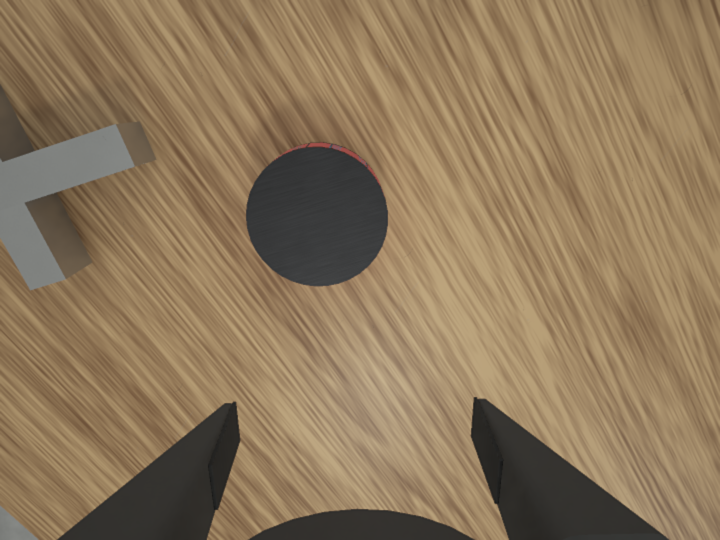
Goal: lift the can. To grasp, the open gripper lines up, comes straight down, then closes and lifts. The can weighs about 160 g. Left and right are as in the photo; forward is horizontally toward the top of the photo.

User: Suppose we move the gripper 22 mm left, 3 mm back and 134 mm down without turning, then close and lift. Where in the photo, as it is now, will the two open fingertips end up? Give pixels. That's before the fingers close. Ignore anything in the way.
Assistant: [250, 289] and [385, 287]

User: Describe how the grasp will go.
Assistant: The fingers miss it, and close on air.

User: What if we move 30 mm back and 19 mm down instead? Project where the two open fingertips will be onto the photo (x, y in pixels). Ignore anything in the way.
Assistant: [254, 453] and [455, 449]
